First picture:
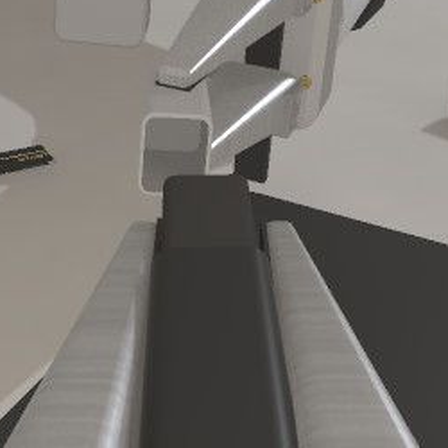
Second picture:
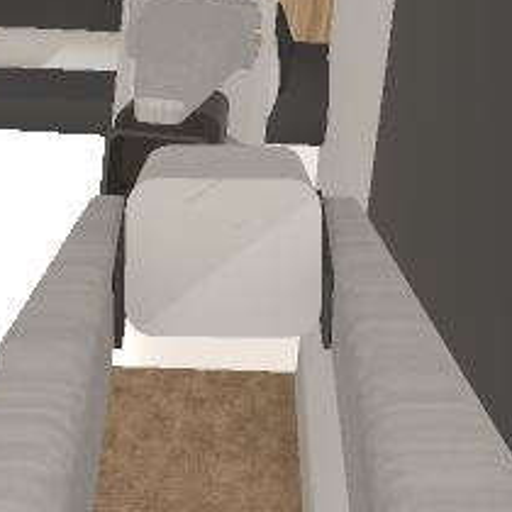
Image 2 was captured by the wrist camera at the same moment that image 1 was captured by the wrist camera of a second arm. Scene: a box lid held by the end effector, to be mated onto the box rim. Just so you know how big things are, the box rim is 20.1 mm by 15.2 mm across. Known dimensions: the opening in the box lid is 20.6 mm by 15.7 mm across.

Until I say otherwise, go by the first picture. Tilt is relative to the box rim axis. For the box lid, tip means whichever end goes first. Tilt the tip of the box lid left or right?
Left

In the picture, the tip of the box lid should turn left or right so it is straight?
left

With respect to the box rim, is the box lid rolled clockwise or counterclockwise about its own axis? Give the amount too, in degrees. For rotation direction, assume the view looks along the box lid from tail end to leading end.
counterclockwise, 5°

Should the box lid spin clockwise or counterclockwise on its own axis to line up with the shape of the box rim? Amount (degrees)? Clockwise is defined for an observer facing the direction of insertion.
clockwise, 5°

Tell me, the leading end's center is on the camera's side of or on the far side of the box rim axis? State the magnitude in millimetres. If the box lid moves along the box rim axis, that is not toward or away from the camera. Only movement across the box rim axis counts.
far side, 15 mm

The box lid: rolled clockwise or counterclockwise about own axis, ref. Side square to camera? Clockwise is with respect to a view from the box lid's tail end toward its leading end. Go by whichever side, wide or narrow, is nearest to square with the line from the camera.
counterclockwise

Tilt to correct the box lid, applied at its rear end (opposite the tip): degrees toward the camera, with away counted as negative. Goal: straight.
2°

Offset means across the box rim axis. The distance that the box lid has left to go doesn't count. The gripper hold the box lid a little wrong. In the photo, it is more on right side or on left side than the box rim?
Left side

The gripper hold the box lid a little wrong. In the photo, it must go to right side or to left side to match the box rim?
Right side
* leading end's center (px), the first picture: [175, 156]
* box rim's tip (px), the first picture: [206, 223]
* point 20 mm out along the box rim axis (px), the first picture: [203, 167]
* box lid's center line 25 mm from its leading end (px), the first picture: [173, 115]
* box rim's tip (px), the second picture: [153, 173]
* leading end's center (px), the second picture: [223, 209]
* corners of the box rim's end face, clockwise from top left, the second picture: [105, 128], [209, 138], [202, 219], [97, 208]
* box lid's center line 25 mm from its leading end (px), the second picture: [223, 251]
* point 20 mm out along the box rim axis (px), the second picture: [141, 195]
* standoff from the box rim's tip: 52 mm
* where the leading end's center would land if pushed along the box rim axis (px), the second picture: [234, 147]
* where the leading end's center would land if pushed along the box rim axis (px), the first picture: [172, 294]

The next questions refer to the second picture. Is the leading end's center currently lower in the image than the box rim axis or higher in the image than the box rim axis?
higher

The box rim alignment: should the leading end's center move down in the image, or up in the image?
down

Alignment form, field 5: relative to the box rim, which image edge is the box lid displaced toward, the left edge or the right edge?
Right edge

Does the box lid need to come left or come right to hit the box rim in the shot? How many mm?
Left, 15 mm
